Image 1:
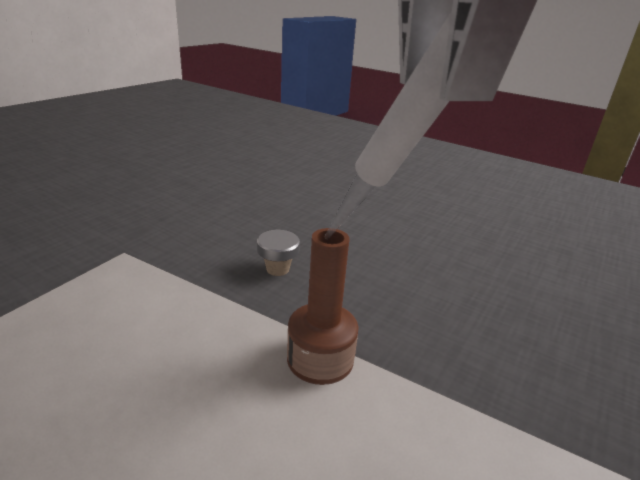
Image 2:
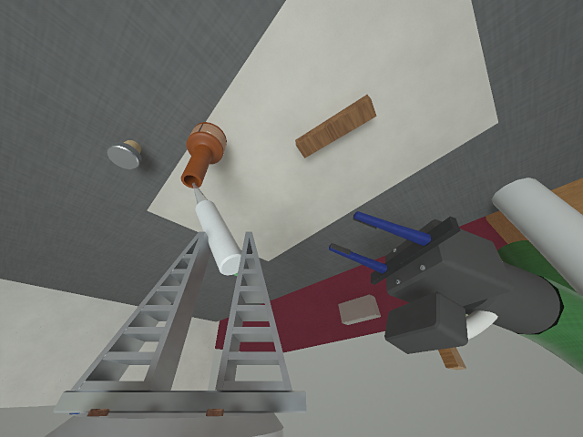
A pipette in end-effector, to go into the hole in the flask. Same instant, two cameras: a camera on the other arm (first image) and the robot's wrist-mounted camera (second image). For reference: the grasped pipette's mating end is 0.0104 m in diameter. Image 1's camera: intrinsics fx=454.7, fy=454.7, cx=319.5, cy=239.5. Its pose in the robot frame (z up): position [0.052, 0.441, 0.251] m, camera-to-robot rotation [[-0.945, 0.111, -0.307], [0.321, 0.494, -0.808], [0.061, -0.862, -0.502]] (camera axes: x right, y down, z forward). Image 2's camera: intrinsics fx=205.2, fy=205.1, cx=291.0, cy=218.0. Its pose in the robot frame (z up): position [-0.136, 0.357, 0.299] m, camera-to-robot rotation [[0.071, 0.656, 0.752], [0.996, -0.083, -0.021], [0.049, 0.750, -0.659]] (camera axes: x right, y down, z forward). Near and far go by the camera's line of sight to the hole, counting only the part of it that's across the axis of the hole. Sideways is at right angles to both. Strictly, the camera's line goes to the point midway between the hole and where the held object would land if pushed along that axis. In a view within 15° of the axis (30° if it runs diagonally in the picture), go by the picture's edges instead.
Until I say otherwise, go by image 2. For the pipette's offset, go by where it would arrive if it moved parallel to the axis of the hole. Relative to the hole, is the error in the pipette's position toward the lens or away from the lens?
Away from the lens
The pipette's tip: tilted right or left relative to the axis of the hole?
Left
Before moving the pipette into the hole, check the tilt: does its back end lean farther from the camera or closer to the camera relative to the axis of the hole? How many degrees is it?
Closer, 26 degrees
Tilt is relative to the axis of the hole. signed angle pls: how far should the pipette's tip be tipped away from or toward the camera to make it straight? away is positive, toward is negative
-26°
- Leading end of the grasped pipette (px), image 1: (326, 237)
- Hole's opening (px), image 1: (330, 237)
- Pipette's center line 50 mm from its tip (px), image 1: (372, 171)
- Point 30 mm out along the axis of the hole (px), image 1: (335, 179)
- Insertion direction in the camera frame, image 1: [-0.06, 0.86, 0.50]
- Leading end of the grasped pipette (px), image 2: (193, 183)
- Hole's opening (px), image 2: (191, 181)
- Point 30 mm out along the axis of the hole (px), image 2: (181, 203)
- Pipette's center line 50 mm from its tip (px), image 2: (205, 208)
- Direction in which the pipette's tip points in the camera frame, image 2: [-0.52, -0.51, 0.69]
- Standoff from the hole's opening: 0.7 mm
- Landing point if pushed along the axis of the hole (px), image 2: (193, 183)
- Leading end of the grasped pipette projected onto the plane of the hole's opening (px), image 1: (326, 238)
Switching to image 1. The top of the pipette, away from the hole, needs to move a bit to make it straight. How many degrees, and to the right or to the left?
19° to the left
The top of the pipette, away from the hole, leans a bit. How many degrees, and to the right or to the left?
19° to the right
